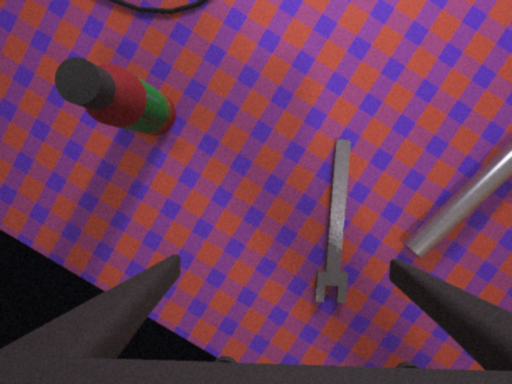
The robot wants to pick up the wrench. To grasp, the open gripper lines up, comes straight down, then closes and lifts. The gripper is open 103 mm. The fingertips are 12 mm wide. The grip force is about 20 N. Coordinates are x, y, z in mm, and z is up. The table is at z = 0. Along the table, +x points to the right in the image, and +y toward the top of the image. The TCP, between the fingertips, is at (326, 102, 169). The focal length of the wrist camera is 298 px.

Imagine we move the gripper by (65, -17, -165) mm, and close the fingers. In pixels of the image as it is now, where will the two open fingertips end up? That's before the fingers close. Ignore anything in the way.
(287, 226) and (386, 228)

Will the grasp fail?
No.

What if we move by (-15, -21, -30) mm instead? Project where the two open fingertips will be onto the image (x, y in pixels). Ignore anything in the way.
(171, 281) and (342, 285)

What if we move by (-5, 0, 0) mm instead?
(169, 265) and (378, 269)
